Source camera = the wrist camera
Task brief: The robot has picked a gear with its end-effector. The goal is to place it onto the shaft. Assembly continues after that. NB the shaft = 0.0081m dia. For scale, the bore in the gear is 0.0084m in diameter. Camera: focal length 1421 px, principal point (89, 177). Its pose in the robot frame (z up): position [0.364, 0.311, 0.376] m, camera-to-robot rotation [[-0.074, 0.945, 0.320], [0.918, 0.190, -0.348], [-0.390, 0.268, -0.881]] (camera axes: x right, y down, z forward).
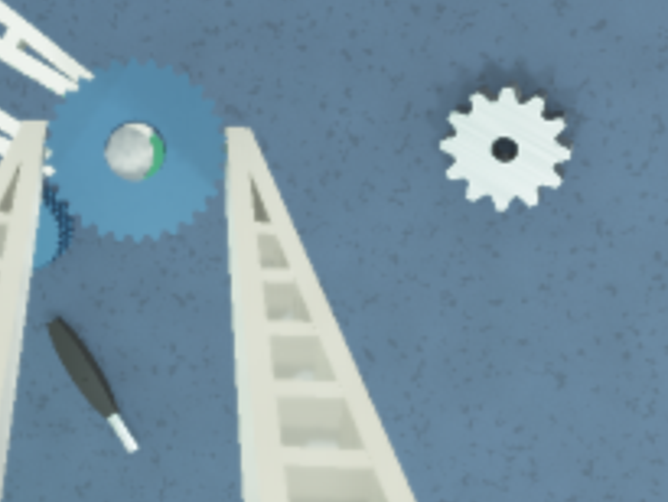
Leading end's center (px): (135, 152)
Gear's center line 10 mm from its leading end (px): (135, 150)
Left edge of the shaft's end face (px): (98, 154)
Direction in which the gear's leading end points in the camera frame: [0.03, 0.01, 1.00]
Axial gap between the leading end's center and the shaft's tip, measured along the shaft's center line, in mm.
Unclear when looking along the axis: roughly 0 to 10 mm. A side view would settle it.
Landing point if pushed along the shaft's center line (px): (135, 153)
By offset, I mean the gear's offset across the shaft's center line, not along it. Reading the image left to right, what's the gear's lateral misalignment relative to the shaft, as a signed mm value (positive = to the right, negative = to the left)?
+1.4 mm
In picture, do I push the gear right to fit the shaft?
No
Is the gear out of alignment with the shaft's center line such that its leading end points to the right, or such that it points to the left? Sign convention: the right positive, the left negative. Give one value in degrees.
0
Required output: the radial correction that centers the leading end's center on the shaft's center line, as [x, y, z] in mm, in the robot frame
[0.2, -1.3, 0.5]
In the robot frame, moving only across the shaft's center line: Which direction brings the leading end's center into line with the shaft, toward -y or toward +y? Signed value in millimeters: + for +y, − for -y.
-1.3
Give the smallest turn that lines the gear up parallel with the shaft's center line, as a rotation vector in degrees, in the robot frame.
[0, 0, 0]
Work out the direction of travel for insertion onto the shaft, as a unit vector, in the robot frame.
[0.33, -0.32, -0.89]
